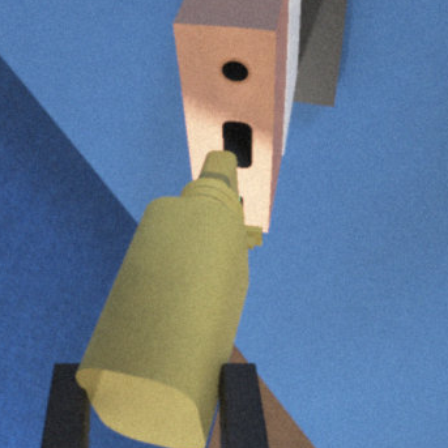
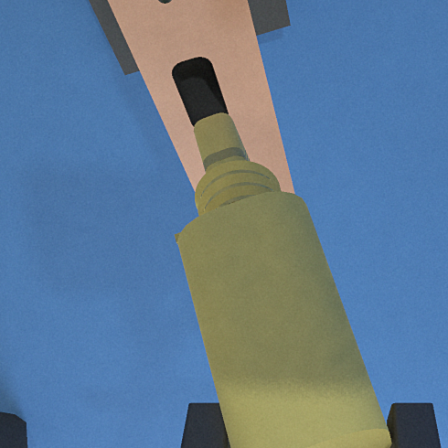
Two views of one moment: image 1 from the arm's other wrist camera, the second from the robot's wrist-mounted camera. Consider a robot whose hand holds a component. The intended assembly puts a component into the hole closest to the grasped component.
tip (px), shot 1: x=223, y=175
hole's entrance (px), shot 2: x=201, y=95
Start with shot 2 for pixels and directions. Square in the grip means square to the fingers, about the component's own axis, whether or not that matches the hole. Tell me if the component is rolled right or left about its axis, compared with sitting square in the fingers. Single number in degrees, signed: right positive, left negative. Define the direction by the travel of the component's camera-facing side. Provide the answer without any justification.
-9.4
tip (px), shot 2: x=221, y=143
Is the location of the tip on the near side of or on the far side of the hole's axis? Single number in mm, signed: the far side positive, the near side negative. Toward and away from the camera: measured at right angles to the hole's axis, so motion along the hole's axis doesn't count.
2
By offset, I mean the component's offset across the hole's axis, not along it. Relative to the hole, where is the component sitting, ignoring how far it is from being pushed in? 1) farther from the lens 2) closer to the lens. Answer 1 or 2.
1
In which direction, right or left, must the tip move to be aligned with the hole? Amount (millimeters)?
left, 1 mm
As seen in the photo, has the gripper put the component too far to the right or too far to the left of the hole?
It has put it too far to the right.
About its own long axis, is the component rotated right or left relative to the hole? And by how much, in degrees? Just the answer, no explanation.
left, 3.2°
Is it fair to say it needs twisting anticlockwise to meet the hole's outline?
No
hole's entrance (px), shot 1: x=237, y=145
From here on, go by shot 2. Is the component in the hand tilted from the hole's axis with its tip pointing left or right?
left
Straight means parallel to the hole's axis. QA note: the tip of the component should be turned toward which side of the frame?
Right
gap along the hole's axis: 13 mm
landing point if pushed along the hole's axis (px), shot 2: x=209, y=99
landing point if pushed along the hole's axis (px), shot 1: x=232, y=140
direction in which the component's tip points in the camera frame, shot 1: [0.30, -0.80, 0.53]
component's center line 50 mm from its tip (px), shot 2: x=293, y=370
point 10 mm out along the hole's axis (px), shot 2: x=210, y=129
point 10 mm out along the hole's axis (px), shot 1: x=230, y=172
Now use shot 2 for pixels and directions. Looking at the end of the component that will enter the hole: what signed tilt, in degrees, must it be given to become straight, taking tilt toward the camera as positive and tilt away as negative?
-5.8°
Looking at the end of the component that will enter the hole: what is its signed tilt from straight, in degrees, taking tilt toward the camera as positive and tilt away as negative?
5.8°
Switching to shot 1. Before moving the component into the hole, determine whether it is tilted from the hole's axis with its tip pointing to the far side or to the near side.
far side
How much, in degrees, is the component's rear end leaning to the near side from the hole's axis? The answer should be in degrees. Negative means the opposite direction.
5.5
